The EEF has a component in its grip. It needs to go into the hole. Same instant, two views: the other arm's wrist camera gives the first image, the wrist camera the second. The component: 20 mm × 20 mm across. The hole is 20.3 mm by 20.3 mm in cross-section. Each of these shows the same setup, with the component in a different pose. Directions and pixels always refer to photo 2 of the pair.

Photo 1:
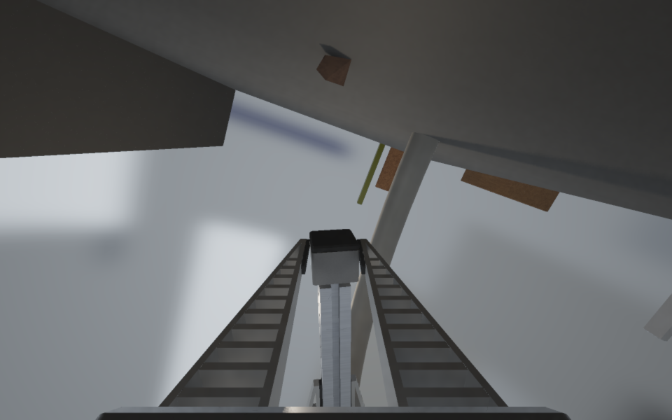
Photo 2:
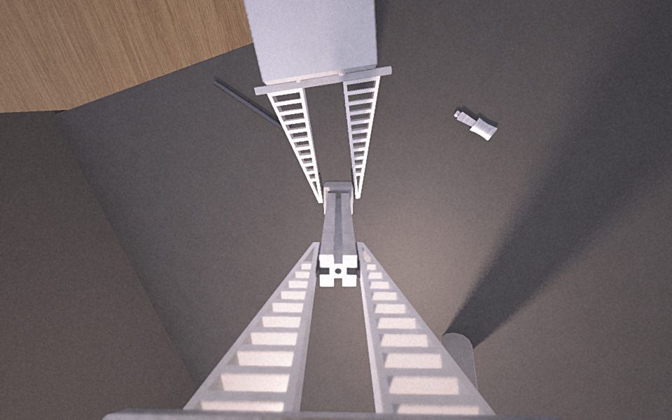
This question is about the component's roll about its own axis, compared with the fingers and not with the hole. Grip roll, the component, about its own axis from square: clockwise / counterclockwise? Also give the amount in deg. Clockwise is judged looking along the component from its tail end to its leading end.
0°
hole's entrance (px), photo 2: (338, 201)

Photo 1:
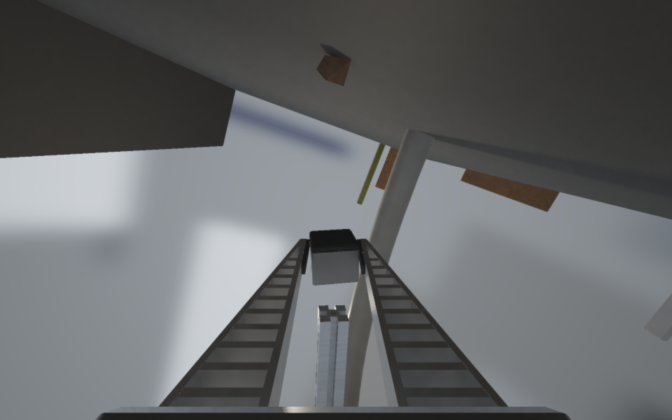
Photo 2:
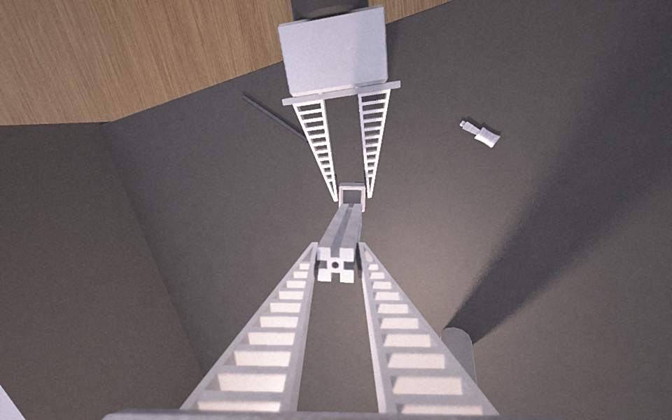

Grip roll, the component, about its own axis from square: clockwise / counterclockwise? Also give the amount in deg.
counterclockwise, 1°
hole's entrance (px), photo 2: (352, 199)

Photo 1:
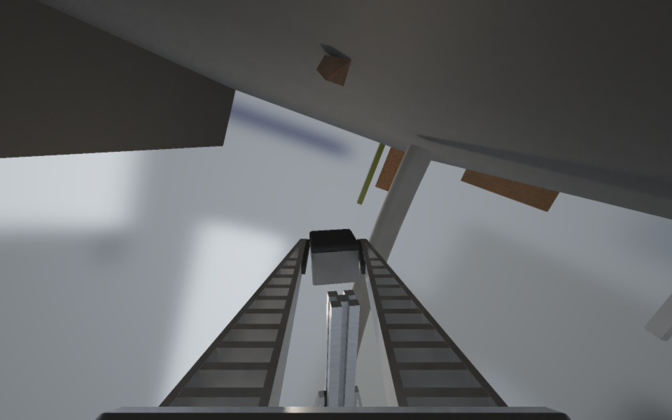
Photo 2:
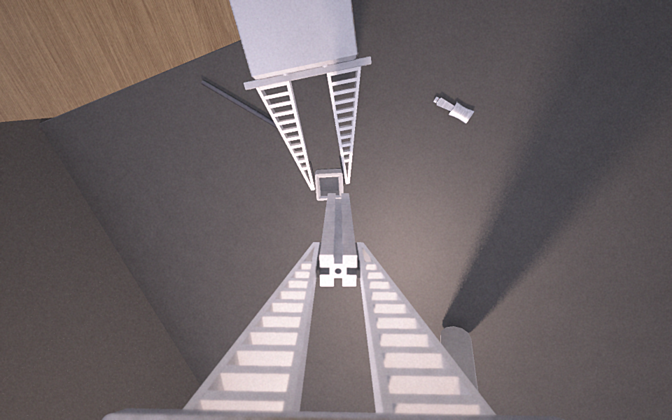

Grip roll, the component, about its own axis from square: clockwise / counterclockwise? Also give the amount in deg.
0°
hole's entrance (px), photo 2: (329, 187)
